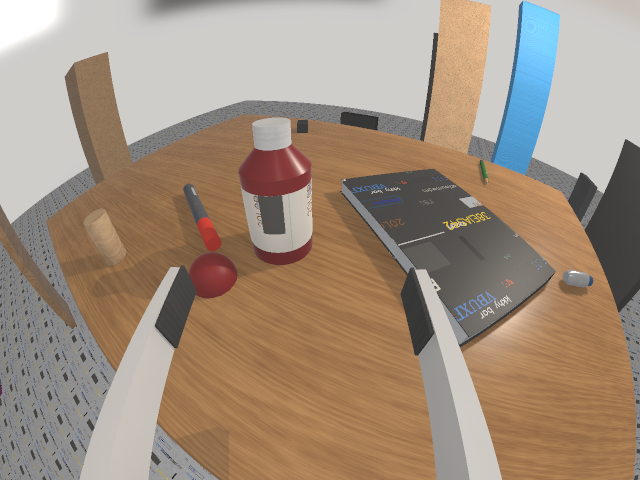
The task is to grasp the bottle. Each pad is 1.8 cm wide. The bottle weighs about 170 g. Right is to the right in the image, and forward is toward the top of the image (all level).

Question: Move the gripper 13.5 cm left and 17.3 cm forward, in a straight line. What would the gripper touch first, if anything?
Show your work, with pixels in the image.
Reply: Path of the gripper's tip: [294, 282] to [183, 150]
Height above the table: 8.1 cm to 8.1 cm
After 11.1 cm, a finger hits the bottle at [274, 181].
Answer: The bottle

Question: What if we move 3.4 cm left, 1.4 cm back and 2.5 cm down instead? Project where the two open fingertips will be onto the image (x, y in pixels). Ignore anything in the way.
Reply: [147, 325] and [324, 340]

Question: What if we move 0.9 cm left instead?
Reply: [175, 277] and [385, 281]

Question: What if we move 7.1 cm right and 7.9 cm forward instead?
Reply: [339, 188] and [465, 194]

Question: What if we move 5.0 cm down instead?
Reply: [221, 333] and [382, 336]
